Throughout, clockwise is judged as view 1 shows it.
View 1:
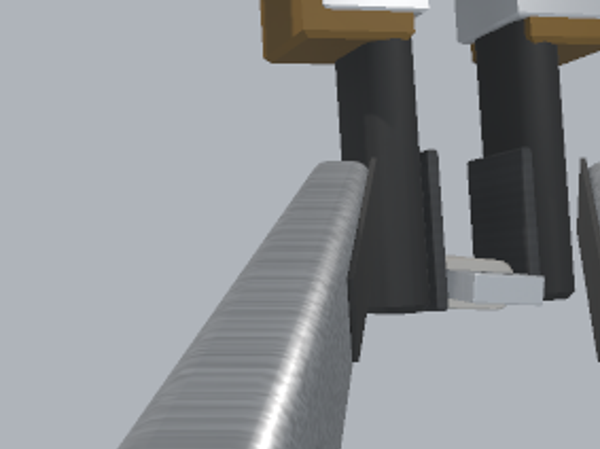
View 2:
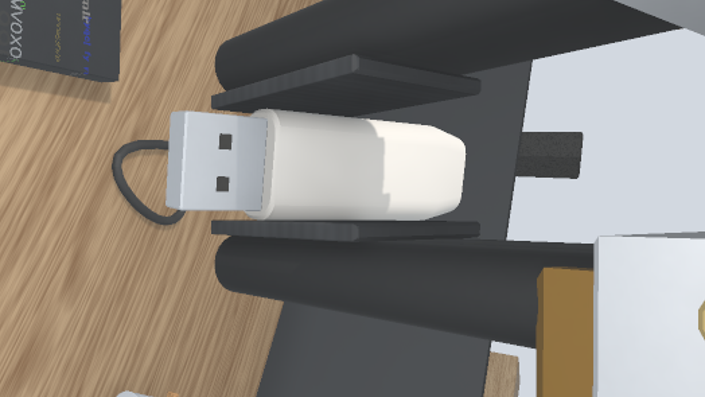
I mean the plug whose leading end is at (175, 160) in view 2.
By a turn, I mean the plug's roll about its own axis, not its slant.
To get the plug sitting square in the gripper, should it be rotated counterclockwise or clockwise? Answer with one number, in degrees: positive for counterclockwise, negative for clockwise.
+6
